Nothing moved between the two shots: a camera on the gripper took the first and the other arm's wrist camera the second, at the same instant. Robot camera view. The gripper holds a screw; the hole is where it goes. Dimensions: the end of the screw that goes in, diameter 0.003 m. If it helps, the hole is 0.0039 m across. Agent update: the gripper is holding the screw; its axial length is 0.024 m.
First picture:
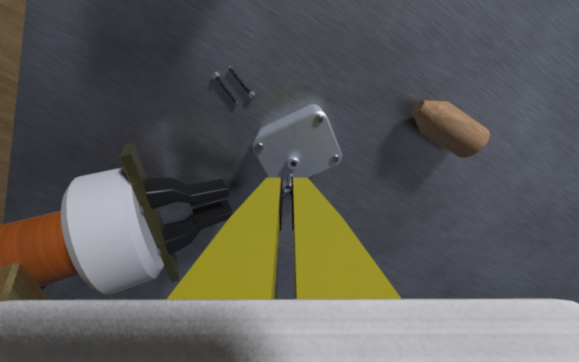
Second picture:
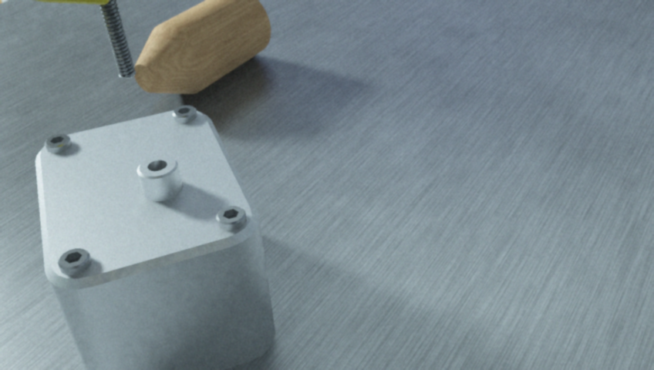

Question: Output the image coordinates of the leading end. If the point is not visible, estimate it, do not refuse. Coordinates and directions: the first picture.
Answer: (290, 176)

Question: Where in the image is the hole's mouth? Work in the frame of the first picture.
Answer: (293, 164)

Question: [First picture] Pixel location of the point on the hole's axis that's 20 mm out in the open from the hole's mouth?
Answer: (293, 176)

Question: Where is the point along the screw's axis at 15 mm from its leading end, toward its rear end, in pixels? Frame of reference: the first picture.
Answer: (288, 187)

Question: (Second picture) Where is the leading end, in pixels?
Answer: (127, 74)

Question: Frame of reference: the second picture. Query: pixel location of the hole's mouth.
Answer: (157, 165)

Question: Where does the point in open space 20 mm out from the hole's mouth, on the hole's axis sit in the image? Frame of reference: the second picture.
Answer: (135, 73)

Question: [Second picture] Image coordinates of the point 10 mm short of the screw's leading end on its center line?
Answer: (113, 22)

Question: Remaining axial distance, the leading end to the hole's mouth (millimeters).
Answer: 20.9 mm

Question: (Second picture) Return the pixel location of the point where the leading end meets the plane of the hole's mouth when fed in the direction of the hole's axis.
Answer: (151, 171)

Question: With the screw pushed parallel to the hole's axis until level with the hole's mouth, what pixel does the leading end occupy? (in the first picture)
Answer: (290, 163)

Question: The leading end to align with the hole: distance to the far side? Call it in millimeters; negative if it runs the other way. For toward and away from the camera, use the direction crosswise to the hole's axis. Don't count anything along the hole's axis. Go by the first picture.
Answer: 0.6

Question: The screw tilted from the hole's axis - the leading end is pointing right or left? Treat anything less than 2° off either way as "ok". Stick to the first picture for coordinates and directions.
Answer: right

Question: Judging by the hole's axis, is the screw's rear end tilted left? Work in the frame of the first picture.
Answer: yes
